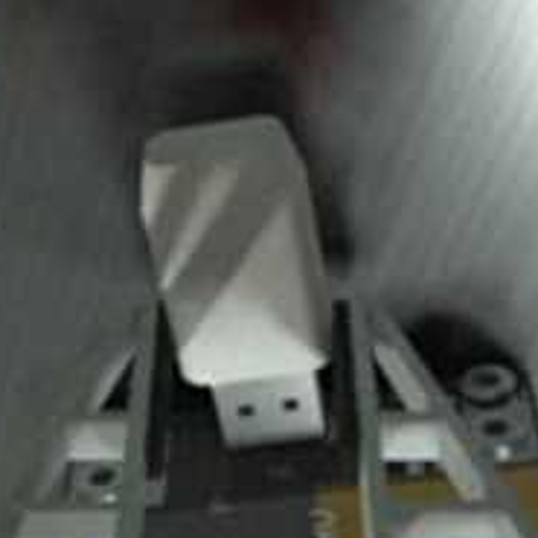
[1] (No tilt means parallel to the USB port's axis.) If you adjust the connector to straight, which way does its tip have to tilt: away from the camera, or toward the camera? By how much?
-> Toward the camera, 2.5 degrees
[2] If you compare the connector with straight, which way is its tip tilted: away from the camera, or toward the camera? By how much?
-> Away from the camera, 2.5 degrees
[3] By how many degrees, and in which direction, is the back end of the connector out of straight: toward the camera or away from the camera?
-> 2.5°, toward the camera
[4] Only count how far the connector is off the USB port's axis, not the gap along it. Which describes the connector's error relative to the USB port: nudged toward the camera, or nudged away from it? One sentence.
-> It's nudged toward the camera.
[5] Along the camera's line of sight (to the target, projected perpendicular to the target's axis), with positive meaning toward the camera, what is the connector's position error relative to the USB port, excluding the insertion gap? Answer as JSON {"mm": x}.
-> {"mm": 1.3}
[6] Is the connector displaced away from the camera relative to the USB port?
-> No
